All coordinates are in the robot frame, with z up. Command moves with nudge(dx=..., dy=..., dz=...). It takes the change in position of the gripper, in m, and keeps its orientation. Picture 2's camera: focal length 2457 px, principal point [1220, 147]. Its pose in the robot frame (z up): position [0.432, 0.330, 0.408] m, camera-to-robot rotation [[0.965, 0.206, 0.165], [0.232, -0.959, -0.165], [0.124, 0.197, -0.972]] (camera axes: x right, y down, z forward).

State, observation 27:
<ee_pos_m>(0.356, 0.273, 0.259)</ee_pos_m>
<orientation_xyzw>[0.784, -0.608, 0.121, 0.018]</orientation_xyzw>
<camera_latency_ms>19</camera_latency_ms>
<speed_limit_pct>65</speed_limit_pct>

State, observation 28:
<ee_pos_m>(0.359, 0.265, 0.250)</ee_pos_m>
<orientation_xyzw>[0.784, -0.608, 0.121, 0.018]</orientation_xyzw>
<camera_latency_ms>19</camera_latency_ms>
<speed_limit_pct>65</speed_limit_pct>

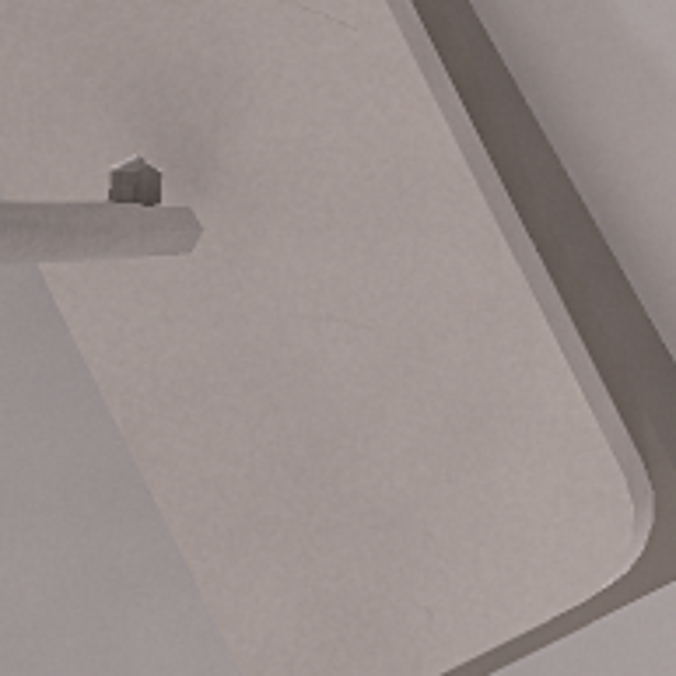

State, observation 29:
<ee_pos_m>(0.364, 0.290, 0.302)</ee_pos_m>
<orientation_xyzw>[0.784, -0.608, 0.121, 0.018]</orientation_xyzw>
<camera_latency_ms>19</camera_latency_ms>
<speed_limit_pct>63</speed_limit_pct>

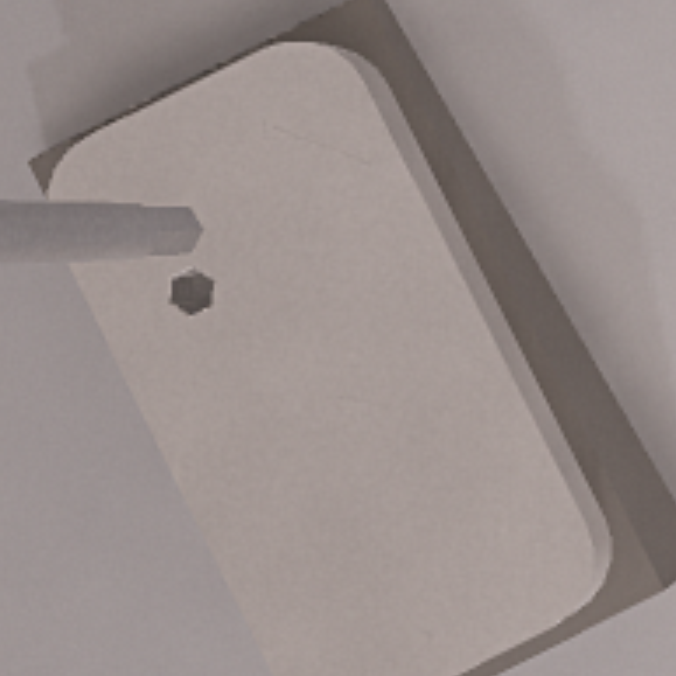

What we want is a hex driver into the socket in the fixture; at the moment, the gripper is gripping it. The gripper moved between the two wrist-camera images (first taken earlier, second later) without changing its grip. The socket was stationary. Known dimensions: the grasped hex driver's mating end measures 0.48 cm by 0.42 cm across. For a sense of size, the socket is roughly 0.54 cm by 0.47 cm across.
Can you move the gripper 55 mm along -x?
nudge(dx=-0.055, dy=0.000, dz=0.000)

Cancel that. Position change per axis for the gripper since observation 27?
(0.008, 0.017, 0.043)
